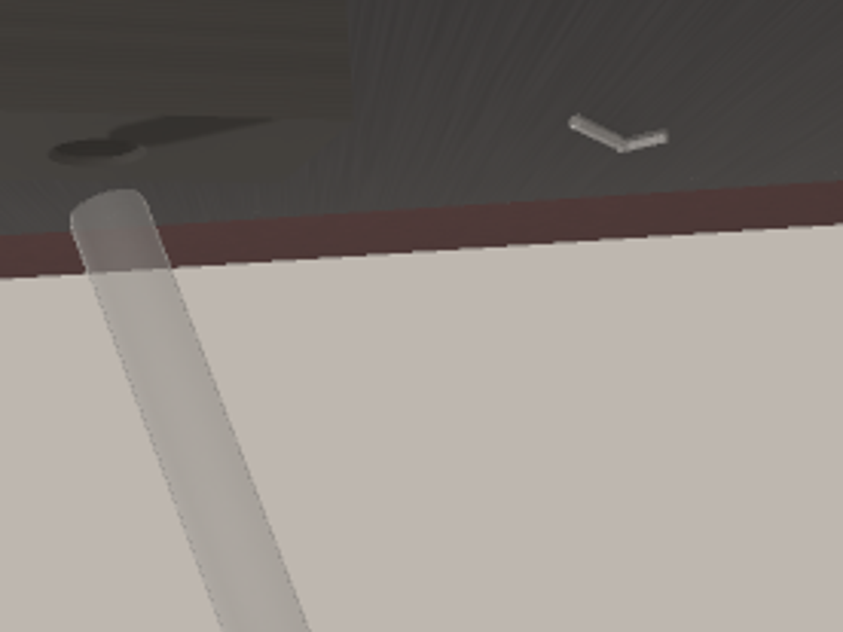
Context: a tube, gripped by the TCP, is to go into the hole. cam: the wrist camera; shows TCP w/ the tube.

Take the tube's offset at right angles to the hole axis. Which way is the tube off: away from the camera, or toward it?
toward
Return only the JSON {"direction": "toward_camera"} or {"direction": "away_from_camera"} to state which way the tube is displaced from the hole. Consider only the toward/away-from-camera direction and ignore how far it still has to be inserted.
{"direction": "toward_camera"}
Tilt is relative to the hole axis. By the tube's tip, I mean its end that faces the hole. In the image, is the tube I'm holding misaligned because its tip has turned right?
No
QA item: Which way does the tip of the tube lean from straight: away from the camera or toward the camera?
The tip leans 7° away from the camera.
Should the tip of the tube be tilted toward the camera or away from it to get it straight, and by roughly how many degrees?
Toward the camera, 7°
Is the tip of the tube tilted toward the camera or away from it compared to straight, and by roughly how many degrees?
Away from the camera, 7°
